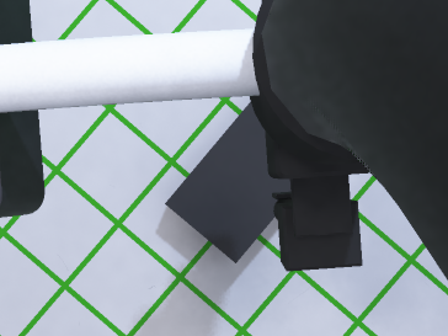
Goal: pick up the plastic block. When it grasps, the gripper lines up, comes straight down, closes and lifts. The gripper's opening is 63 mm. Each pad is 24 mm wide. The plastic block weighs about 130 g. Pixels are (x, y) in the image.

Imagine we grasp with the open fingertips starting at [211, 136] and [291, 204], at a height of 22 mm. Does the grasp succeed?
Yes.
